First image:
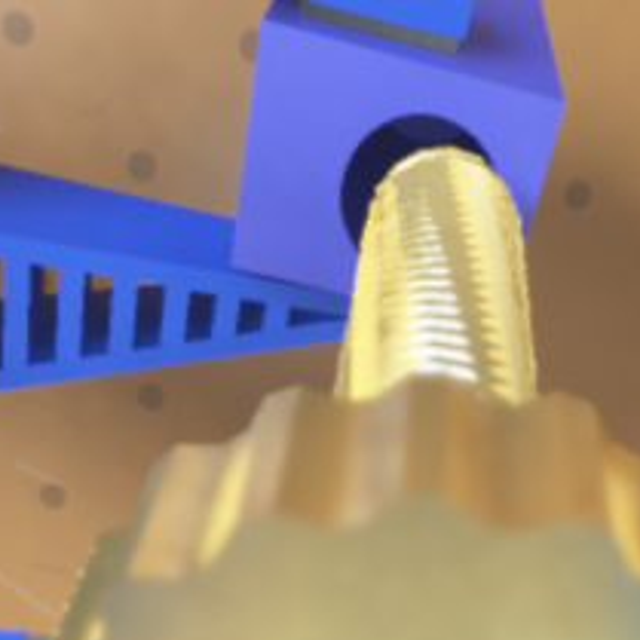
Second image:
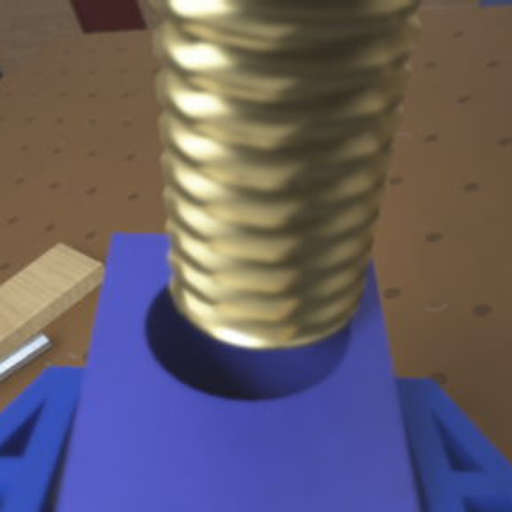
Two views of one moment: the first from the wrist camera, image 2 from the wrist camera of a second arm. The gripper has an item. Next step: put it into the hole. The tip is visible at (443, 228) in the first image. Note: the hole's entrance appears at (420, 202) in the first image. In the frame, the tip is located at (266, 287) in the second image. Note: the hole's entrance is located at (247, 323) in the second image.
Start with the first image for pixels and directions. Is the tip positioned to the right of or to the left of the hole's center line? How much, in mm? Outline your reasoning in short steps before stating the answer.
Tip at (443, 228), hole at (420, 202)
Gap along the axis ≈ 1.6 mm
Pushed straight in, it lands at (443, 224)
Its miss has a component of 24.8 px right
Scale that way ≈ 7.68 px/mm
Offset = 24.8 / 7.68 = 3.2 mm
Answer: right, 3.2 mm
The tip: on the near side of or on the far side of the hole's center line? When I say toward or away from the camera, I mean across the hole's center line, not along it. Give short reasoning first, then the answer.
The first image: tip at (443, 228), hole at (420, 202)
The second image: tip at (266, 287), hole at (247, 323)
Let g be the gap along the axis, d the offset away from the first image's camera, and s the offset to the right in the first image
s ≈ 3.2 mm
In the first image it looks 2.8 mm out along the axis: 0.29 g + 0.96 d - 0.03 s = 2.8
In the second image it looks 3.7 mm out along the axis: 0.74 g + 0.14 d + 0.66 s = 3.7
Solving: g = 1.7 mm, d = 2.5 mm
Answer: far side
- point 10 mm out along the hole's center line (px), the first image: (417, 229)
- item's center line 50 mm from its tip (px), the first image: (435, 402)
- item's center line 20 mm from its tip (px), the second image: (280, 87)
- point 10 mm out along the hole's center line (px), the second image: (251, 239)
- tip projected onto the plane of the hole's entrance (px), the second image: (266, 300)
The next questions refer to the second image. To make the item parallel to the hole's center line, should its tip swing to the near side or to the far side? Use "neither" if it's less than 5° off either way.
neither
